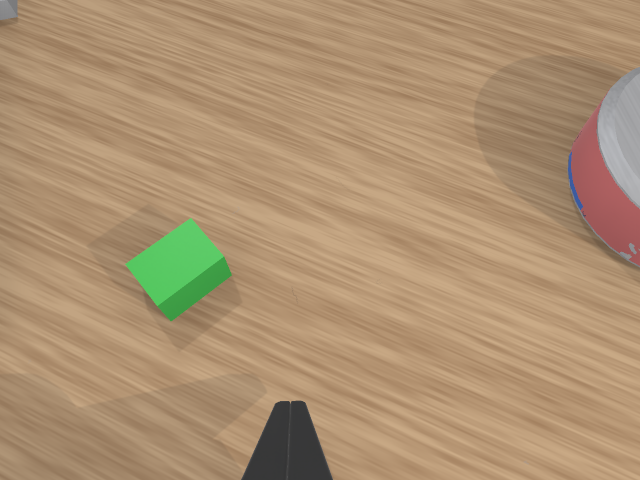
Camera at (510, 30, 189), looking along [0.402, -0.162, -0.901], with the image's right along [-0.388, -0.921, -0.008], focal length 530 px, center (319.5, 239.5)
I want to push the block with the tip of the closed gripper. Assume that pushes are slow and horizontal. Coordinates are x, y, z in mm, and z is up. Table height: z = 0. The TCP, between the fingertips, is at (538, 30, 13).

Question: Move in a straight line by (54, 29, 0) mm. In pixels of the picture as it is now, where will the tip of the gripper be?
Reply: (159, 293)

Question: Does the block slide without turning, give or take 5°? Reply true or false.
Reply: false

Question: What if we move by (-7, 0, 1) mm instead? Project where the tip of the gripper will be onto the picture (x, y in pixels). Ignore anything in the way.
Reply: (298, 426)

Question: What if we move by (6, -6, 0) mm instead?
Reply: (299, 380)

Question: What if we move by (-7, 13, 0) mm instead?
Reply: (259, 443)
